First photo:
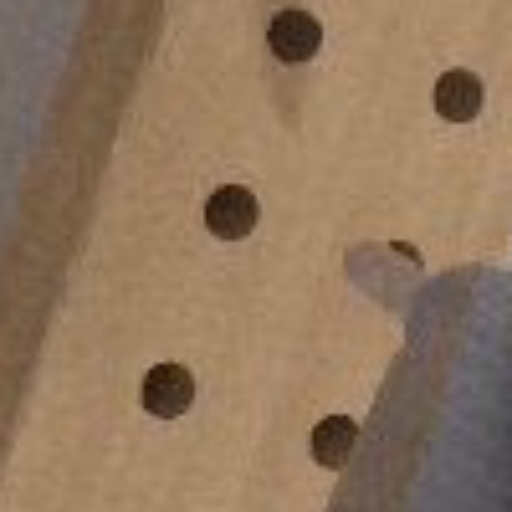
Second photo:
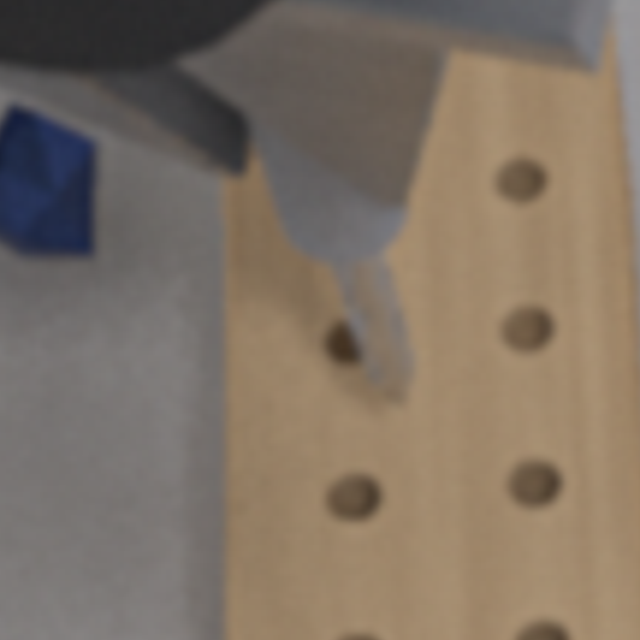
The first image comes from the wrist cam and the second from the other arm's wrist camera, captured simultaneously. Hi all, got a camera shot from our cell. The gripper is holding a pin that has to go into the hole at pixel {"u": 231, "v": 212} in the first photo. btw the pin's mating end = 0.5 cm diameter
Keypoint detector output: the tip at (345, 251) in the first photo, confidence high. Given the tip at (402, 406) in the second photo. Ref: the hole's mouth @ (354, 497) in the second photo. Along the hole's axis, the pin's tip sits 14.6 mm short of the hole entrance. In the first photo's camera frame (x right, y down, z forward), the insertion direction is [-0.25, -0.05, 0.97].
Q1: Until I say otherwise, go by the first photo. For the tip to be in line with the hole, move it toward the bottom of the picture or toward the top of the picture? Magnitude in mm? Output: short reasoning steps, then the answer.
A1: Tip at (345, 251), hole at (231, 212)
Gap along the axis ≈ 14.6 mm
Pushed straight in, it lands at (300, 224)
Its miss has a component of 14.8 px toward the bottom of the picture
Scale that way ≈ 9.72 px/mm
Offset = 14.8 / 9.72 = 1.5 mm
Answer: Up, 1.5 mm
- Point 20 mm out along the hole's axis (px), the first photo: (288, 250)
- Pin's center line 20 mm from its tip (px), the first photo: (417, 298)
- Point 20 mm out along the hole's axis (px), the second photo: (319, 392)
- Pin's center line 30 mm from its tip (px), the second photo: (350, 228)
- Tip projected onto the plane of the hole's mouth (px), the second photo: (423, 482)
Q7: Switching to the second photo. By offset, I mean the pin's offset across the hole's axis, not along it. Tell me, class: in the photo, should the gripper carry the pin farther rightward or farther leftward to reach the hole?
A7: It should carry it farther leftward.
